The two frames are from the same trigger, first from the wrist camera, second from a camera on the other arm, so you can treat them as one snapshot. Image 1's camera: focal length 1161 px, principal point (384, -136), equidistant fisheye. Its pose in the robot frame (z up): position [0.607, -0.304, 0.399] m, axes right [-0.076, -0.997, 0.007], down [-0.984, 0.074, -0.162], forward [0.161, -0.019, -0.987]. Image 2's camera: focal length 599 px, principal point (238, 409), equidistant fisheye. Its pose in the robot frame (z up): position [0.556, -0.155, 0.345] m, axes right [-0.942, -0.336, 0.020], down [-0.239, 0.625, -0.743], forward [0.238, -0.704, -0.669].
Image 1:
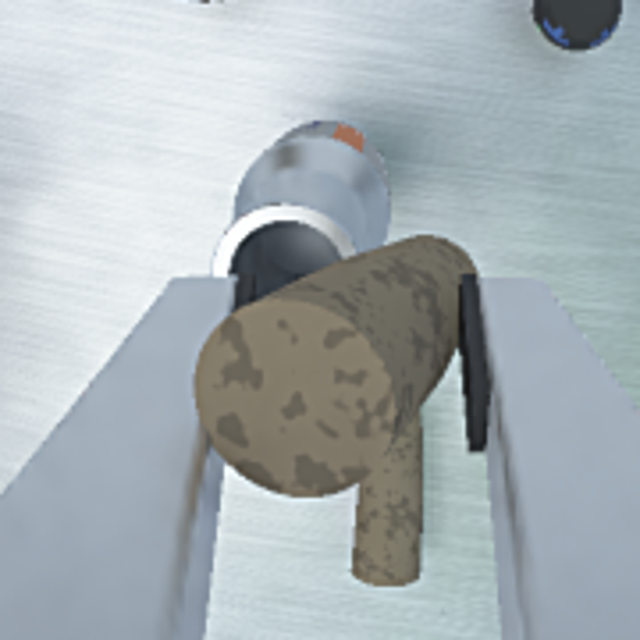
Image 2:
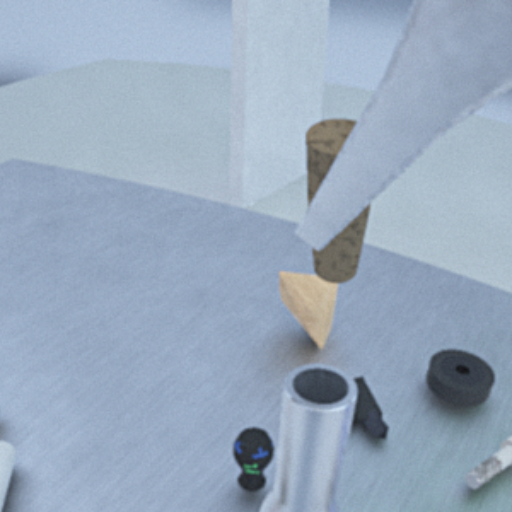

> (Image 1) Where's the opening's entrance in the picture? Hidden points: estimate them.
(286, 277)
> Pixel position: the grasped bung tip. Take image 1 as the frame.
(427, 287)
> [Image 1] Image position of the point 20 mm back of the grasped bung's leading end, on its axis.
(379, 328)
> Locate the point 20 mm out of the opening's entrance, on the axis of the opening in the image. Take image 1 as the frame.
(274, 307)
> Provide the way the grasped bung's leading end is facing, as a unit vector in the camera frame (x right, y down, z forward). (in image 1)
[0.28, 0.14, 0.95]
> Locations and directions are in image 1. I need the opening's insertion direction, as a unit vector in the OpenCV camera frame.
[-0.01, 0.16, 0.99]
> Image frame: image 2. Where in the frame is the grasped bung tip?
(335, 267)
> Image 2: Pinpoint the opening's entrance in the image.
(320, 385)
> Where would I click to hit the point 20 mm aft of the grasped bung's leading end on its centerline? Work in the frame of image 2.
(338, 214)
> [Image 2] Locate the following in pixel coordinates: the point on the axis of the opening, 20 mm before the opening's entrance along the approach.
(328, 329)
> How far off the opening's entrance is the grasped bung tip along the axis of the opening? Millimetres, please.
28.8 mm
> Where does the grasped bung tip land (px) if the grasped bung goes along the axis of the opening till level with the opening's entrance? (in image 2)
(325, 347)
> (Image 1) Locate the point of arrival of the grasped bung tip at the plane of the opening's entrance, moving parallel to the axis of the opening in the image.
(418, 247)
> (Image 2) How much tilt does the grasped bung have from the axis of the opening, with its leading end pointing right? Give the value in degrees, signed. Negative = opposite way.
+3
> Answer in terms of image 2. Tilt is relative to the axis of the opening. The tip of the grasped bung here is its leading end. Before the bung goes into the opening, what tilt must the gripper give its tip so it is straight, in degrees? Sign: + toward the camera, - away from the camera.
+16°
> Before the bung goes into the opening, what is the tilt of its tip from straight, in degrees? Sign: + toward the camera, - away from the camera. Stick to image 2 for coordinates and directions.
-16°
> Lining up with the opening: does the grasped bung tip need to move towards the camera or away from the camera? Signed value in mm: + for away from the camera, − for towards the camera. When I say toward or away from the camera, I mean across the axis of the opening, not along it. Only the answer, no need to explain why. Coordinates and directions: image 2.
-19.1
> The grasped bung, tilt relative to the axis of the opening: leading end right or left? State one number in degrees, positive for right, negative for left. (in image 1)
+17
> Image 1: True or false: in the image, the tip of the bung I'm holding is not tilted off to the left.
True
